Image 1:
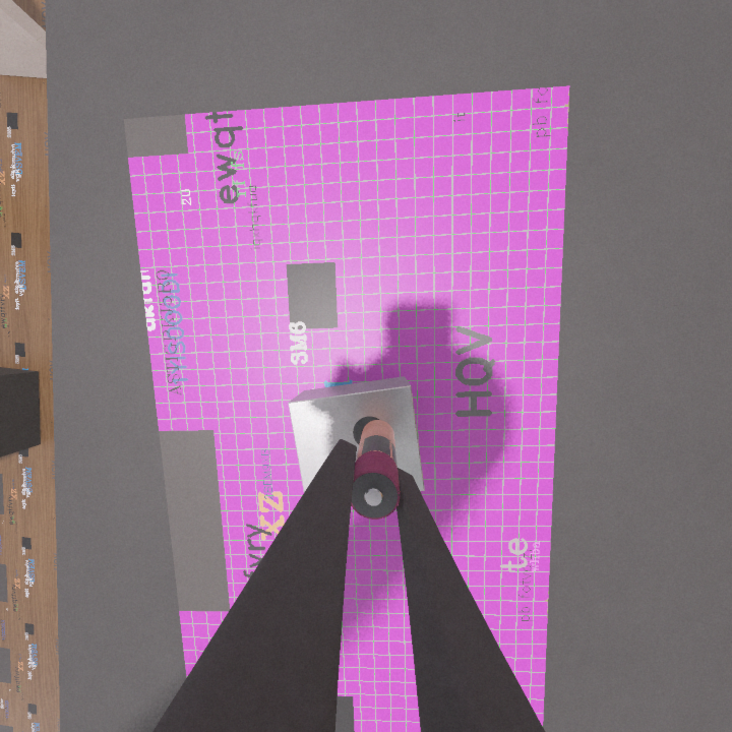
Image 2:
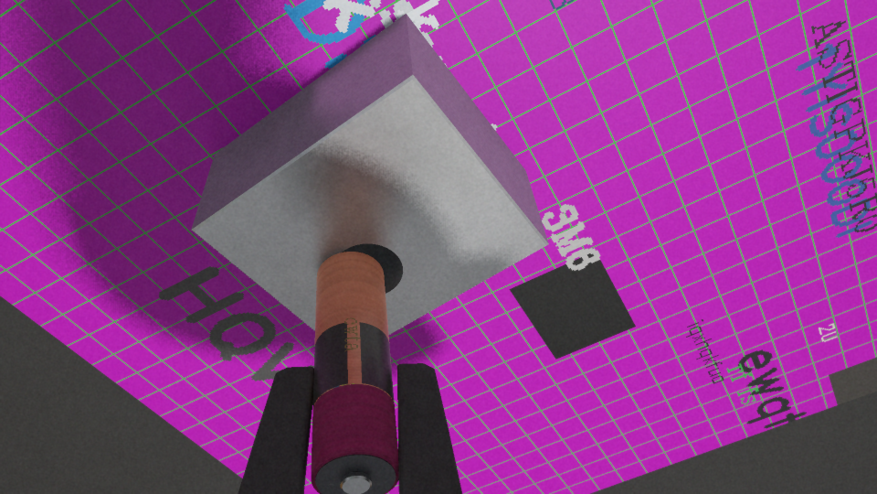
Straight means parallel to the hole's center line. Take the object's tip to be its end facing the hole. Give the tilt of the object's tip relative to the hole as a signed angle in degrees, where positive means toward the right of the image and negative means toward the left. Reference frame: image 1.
+2°

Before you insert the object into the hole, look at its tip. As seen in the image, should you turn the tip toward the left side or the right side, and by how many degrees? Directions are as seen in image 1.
The left side, 2 degrees

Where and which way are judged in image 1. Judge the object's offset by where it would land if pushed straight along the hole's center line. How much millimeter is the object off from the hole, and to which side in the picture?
3.7 mm to the right

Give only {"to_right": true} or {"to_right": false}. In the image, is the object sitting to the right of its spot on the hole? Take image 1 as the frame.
{"to_right": true}

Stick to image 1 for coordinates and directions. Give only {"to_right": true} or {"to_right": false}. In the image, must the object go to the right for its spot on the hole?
{"to_right": false}

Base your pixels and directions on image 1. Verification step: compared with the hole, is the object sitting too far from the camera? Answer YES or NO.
YES

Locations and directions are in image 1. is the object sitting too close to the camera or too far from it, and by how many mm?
too far from the camera, 0.9 mm
